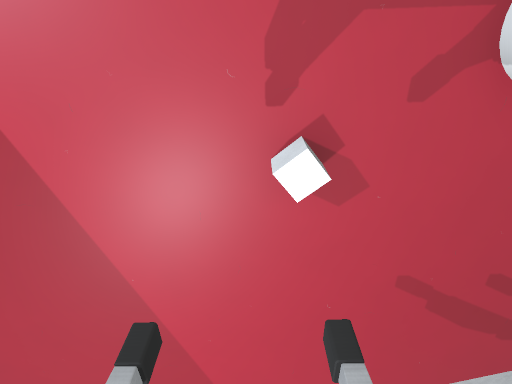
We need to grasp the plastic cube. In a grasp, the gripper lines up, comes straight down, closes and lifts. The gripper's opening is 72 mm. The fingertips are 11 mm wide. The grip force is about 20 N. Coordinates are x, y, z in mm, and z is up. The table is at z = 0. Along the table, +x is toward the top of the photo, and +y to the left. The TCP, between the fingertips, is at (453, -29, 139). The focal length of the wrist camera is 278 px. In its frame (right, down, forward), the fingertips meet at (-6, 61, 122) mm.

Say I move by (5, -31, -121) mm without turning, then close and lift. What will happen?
It slips out as the fingers close.

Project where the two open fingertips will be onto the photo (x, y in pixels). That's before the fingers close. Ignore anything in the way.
(242, 196) and (330, 194)

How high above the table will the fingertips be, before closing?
18 mm

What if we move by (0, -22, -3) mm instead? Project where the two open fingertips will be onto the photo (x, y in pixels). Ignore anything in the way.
(211, 326) and (371, 324)

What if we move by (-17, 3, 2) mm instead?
(157, 360) and (313, 358)

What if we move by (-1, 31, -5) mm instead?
(96, 324) and (252, 322)

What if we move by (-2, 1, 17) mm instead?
(144, 376) and (329, 374)

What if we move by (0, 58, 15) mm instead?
(1, 367) and (182, 364)

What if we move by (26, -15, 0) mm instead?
(188, 289) and (370, 285)
